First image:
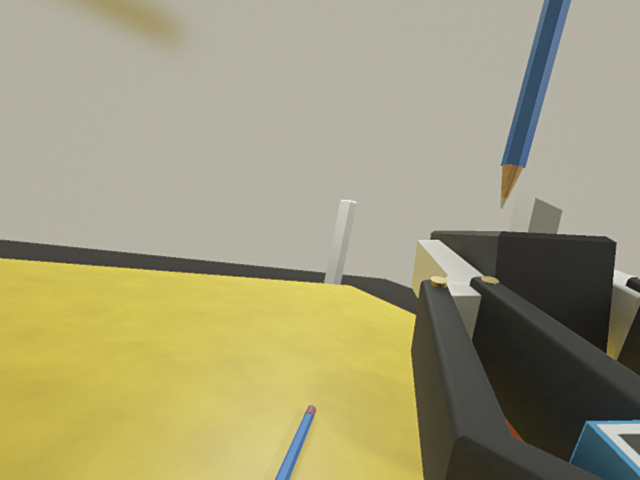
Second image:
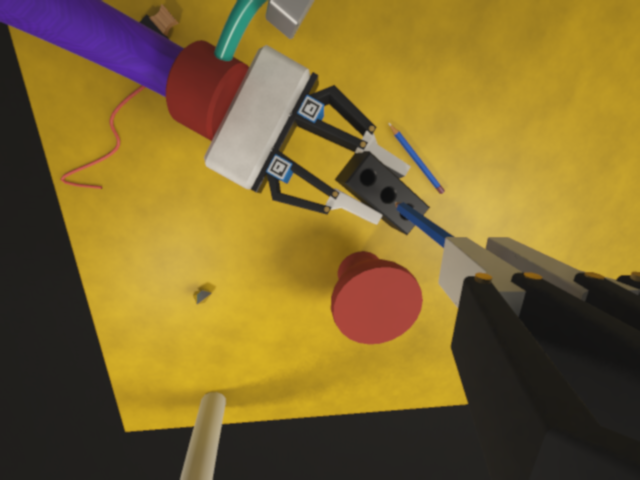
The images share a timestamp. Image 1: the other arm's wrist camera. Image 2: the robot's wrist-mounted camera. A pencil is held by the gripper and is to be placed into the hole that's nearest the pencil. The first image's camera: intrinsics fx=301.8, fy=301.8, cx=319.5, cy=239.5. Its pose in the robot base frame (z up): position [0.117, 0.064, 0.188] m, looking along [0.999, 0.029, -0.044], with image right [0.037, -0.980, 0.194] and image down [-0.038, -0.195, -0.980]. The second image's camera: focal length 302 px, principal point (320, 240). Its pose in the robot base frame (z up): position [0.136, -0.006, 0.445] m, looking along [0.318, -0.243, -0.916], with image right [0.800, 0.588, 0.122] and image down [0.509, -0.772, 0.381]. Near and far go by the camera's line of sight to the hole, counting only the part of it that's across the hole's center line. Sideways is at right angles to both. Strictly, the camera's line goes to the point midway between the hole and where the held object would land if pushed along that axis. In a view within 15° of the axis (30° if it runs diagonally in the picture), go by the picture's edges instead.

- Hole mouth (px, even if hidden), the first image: (498, 232)
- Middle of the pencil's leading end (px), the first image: (501, 208)
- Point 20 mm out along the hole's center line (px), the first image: (501, 184)
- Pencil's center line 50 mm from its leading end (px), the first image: (534, 87)
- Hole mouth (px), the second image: (388, 195)
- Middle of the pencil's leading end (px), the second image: (395, 202)
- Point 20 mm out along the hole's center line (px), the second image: (398, 198)
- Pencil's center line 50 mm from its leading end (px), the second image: (416, 218)
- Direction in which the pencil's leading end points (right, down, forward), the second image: [-0.05, -0.33, 0.94]
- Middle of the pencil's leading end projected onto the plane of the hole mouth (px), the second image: (390, 200)
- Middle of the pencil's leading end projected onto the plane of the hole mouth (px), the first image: (499, 232)
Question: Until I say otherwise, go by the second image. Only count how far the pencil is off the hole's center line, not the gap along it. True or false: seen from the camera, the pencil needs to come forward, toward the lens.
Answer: True
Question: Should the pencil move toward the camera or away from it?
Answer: toward
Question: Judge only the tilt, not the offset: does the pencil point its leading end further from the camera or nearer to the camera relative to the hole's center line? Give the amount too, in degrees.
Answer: Further, 7 deg
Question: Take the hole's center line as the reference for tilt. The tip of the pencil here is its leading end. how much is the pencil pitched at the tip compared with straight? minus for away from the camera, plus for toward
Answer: -7°
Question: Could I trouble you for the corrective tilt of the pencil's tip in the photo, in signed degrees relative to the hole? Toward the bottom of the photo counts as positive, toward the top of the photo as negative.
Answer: +6°
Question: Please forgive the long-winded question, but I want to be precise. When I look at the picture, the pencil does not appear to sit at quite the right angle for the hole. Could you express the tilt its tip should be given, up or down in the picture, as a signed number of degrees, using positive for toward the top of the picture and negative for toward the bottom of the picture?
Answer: -6°
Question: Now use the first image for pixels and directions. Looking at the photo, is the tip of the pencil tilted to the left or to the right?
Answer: To the left.
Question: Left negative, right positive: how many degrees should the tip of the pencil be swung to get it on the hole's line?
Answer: 9°
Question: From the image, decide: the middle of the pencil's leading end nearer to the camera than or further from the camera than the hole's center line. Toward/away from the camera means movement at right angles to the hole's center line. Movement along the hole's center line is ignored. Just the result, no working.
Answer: Further
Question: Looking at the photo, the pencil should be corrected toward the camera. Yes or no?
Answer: Yes
